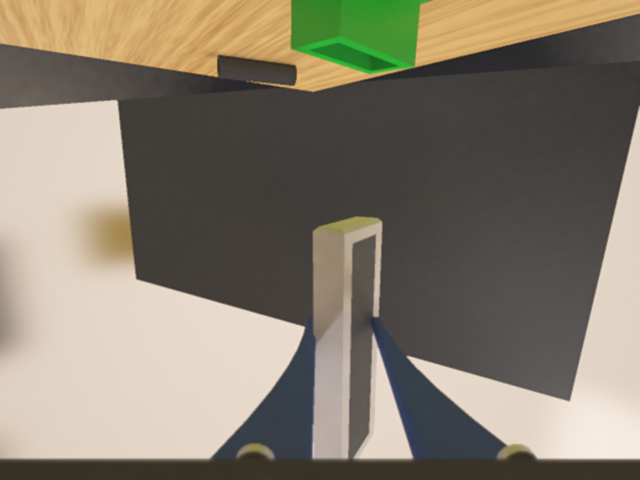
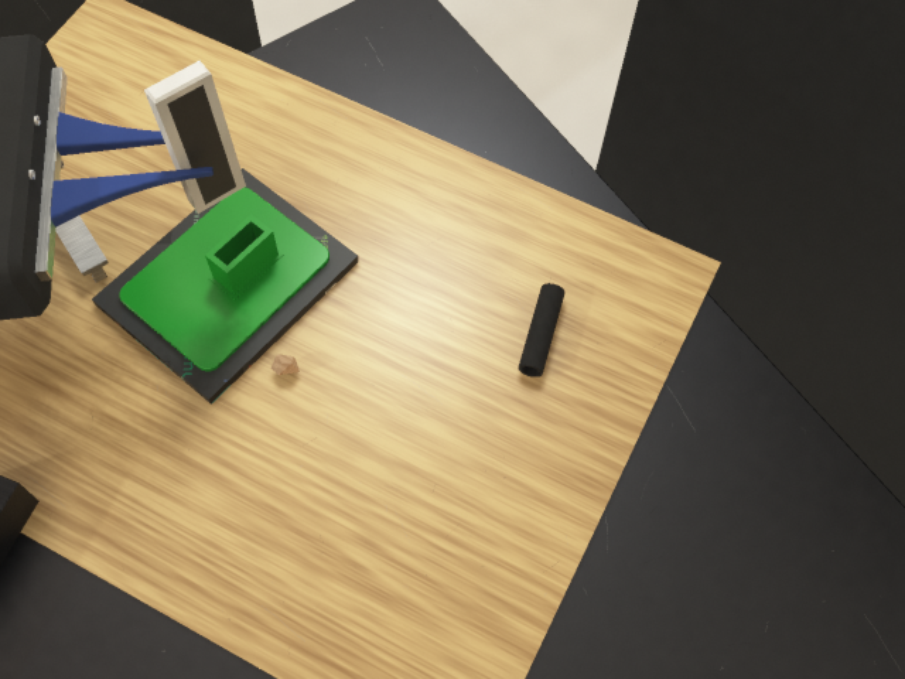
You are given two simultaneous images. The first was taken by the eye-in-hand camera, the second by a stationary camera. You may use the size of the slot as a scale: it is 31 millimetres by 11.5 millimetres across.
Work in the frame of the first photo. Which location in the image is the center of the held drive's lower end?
[350, 222]
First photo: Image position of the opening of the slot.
[357, 58]
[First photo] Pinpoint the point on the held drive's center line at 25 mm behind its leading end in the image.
[349, 293]
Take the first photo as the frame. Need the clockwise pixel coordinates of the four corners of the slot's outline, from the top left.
[308, 50], [338, 42], [399, 66], [371, 71]
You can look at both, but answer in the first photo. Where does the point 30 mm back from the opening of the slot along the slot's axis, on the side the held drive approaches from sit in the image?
[352, 159]
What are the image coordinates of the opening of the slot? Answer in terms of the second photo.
[239, 243]
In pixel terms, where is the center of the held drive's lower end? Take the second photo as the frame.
[217, 194]
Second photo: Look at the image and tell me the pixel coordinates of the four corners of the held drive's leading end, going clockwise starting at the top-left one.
[192, 202], [235, 177], [243, 187], [199, 212]
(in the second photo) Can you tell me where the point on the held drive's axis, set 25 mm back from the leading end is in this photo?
[207, 166]
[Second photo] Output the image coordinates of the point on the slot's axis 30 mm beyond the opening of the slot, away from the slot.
[230, 215]
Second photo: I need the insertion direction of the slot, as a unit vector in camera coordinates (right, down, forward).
[-0.02, 0.45, 0.90]
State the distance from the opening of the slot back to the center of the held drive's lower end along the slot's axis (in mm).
50.2
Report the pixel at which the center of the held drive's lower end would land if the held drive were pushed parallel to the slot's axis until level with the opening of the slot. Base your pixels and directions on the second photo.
[233, 243]
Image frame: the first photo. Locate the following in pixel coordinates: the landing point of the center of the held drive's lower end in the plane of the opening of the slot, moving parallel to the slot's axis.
[359, 55]
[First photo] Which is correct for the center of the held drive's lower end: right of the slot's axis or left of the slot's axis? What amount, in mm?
0.6 mm right
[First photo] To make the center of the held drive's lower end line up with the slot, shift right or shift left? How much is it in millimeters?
0.6 mm left
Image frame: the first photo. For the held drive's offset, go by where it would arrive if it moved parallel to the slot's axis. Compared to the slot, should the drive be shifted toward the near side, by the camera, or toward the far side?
Toward the far side, 3.5 mm.
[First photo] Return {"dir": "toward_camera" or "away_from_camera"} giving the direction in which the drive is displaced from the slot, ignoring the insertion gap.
{"dir": "toward_camera"}
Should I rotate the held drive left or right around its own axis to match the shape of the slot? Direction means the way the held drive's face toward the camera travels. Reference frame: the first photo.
left
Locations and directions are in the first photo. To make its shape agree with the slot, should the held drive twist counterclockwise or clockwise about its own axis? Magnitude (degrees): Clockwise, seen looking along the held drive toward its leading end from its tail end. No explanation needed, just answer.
13° counterclockwise
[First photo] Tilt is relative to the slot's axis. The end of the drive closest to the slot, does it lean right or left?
It leans left.
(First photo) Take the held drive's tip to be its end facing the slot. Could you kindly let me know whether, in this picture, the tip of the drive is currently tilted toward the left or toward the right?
The tip is tilted toward the left.
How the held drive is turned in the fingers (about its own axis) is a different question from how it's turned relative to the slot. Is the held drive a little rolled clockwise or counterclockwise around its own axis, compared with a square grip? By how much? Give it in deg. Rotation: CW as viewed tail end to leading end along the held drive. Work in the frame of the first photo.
30° counterclockwise
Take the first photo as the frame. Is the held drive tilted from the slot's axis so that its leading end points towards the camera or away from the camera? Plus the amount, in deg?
2° away
